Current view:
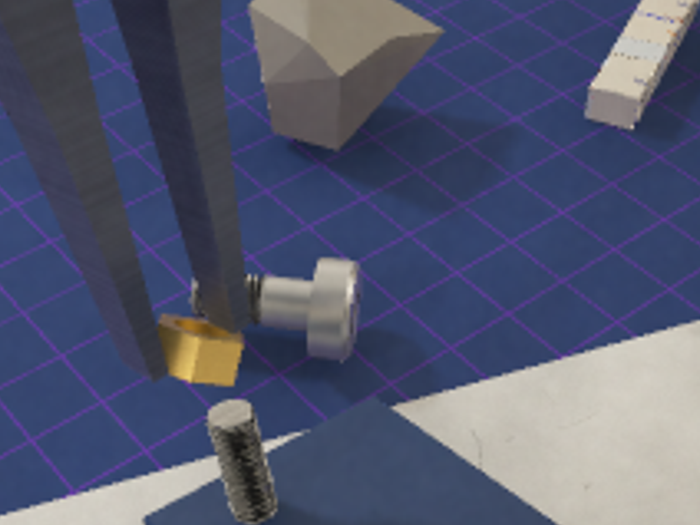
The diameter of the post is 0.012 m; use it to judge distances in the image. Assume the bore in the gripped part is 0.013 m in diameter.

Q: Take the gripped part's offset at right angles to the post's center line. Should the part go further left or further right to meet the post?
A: right
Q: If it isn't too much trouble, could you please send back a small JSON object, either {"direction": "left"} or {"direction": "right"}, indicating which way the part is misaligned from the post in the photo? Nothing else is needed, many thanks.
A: {"direction": "left"}
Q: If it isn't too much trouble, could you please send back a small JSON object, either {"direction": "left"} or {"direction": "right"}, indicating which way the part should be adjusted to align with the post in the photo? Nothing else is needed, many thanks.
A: {"direction": "right"}
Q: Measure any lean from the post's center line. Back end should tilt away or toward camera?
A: toward
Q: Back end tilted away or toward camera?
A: away
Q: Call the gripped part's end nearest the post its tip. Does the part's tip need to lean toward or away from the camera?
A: It needs to lean away from the camera.
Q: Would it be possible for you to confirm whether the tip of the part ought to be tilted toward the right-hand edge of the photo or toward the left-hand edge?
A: It ought to be tilted toward the right-hand edge.
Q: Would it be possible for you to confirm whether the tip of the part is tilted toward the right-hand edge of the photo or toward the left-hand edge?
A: It is tilted toward the left-hand edge.
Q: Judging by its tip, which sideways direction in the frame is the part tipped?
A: Left
